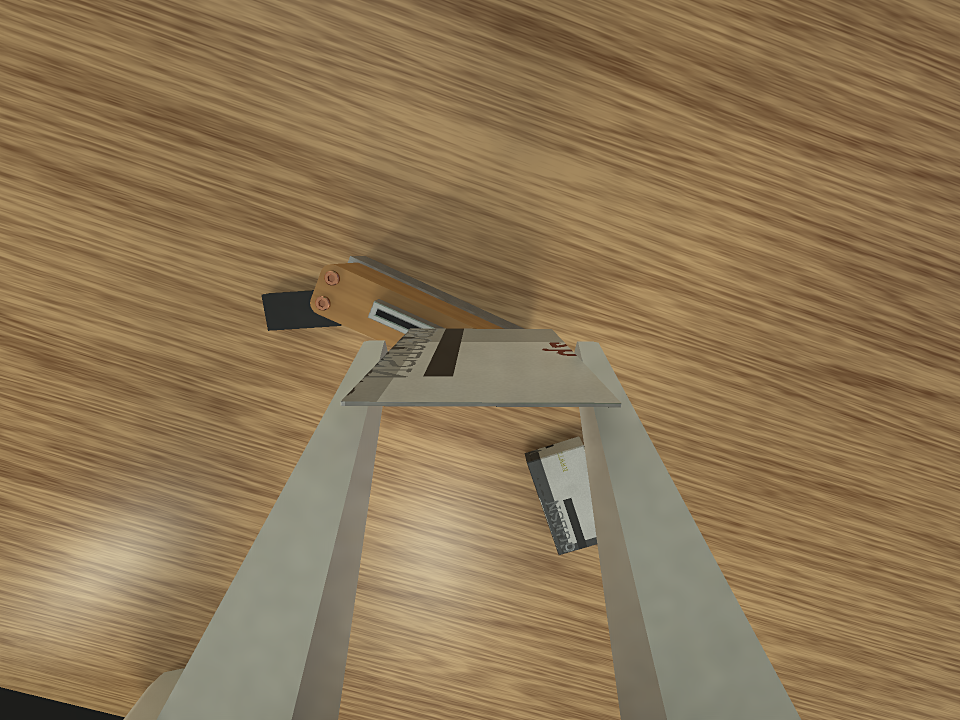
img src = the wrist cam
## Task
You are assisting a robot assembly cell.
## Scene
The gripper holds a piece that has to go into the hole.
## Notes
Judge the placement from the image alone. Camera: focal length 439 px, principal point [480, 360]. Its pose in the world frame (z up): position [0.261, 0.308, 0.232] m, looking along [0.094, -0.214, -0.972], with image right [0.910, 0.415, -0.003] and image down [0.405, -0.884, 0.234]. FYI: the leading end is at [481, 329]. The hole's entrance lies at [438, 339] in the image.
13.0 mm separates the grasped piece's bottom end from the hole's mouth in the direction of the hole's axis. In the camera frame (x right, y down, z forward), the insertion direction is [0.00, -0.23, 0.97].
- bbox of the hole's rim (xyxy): [374, 309, 500, 369]
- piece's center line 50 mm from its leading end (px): [480, 360]
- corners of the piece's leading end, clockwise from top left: [414, 328], [548, 328], [548, 331], [414, 330]
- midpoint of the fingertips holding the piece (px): [481, 349]
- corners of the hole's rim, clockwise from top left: [377, 309], [500, 364], [498, 369], [374, 314]
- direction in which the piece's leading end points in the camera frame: [0.00, -0.23, 0.97]
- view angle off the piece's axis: 10°
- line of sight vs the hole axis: 12°
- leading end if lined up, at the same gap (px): [435, 346]
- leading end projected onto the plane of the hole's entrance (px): [481, 324]

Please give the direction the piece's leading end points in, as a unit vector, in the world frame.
[0.00, 0.00, -1.00]

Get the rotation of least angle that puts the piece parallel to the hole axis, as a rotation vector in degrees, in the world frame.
[0, 0, 0]

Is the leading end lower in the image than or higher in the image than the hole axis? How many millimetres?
higher, 6.4 mm

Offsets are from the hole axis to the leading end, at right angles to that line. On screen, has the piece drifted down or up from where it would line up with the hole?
Up

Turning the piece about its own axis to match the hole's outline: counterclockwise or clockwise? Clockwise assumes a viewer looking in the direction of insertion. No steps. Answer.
clockwise

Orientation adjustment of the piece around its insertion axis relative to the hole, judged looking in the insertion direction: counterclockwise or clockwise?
clockwise

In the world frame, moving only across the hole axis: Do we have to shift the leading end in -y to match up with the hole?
yes

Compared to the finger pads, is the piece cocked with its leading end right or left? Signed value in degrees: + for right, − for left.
0
